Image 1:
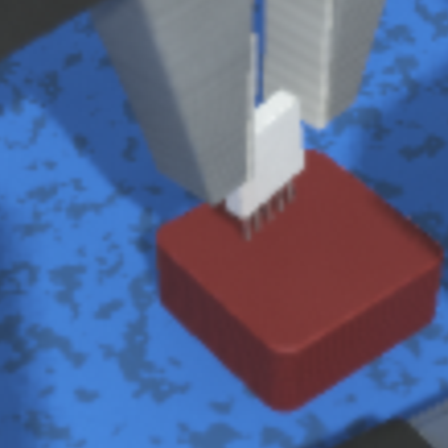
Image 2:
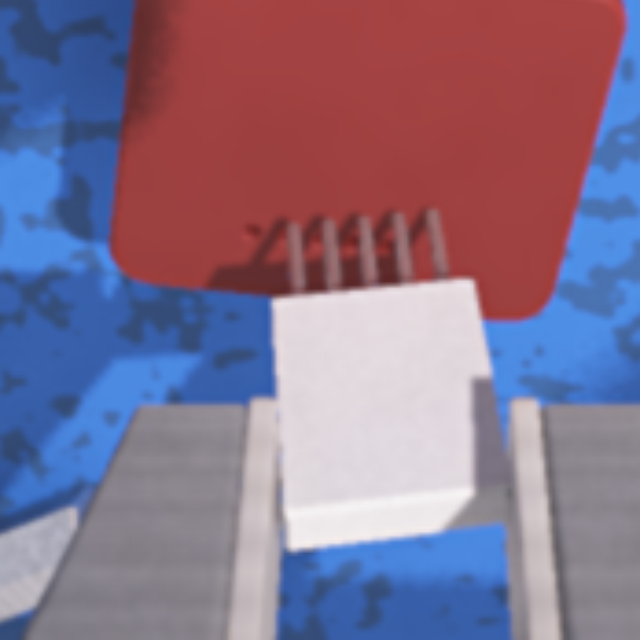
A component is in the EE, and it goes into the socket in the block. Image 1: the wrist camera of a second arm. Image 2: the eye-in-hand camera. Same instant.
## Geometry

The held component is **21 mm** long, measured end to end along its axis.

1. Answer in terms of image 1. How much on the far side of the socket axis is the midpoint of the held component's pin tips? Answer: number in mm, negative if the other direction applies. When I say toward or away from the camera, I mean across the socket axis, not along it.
-4.6

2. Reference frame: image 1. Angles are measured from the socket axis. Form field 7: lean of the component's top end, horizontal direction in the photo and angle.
Left, 5°
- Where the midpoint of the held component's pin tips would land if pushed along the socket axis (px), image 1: [269, 225]

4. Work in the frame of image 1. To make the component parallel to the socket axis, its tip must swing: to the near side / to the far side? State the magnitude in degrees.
Near side, 5°

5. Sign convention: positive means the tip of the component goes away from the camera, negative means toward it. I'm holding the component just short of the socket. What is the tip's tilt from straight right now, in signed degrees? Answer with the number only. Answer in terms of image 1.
5
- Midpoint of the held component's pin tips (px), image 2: [362, 221]

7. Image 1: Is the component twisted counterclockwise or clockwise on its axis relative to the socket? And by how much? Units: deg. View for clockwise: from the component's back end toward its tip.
Counterclockwise, 9°

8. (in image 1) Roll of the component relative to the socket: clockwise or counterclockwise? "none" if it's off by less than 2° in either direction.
Counterclockwise
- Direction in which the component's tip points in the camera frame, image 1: [0.02, 0.69, 0.72]
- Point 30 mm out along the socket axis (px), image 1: [271, 50]
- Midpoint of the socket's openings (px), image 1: [267, 204]
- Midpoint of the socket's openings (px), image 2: [319, 240]
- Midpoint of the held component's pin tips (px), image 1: [269, 219]
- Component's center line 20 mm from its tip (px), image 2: [396, 495]
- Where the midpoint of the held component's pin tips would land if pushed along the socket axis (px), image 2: [363, 207]
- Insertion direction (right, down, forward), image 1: [-0.07, 0.75, 0.66]
